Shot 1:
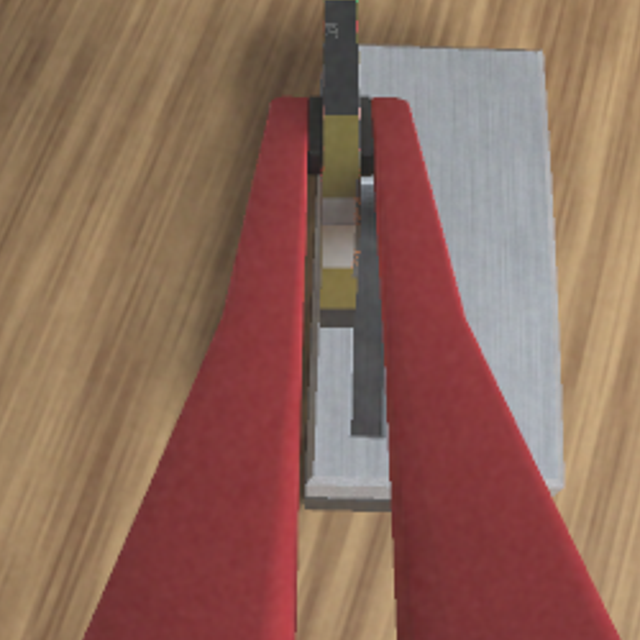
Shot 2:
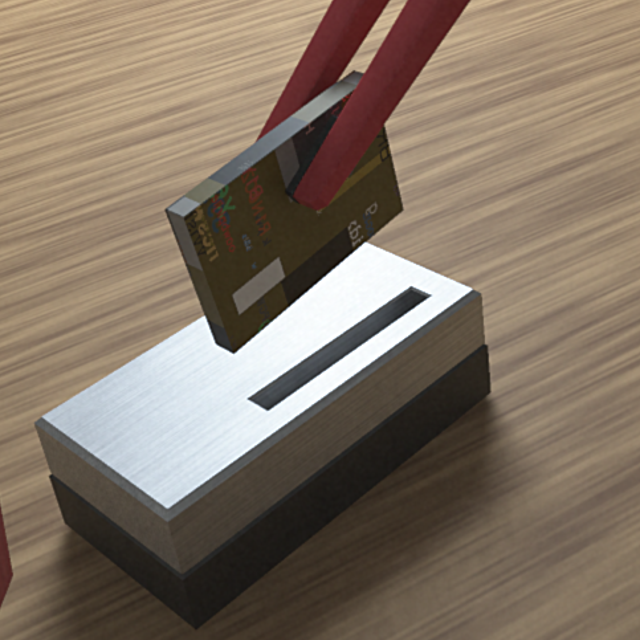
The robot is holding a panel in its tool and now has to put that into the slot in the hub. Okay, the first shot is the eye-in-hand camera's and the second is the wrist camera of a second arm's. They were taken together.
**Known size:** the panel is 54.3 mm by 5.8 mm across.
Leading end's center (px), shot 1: (337, 194)
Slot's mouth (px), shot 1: (369, 304)
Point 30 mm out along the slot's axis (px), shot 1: (376, 252)
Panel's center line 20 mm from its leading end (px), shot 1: (339, 133)
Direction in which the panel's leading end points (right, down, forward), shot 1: [-0.02, 0.62, 0.78]
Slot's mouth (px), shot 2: (343, 344)
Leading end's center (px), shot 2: (314, 275)
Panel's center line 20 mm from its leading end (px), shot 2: (292, 202)
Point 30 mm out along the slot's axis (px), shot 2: (328, 239)
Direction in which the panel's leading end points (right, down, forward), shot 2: [0.19, 0.77, 0.61]
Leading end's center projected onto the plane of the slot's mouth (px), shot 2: (331, 380)
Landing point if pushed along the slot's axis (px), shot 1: (335, 251)
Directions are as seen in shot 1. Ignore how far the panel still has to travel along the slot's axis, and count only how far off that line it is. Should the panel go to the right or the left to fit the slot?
It should go to the right.
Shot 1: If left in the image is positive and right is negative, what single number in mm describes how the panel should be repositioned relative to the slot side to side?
-8.0 mm
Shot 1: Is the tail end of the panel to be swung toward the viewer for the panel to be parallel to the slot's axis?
Yes
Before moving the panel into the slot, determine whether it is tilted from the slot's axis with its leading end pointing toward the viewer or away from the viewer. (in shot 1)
Toward
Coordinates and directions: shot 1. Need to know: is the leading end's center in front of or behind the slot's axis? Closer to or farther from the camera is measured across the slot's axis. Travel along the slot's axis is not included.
Behind
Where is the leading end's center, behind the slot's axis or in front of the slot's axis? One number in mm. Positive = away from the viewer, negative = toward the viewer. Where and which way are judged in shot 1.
+11.1
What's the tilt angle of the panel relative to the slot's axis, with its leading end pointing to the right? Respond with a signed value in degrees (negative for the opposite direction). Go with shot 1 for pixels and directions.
+1
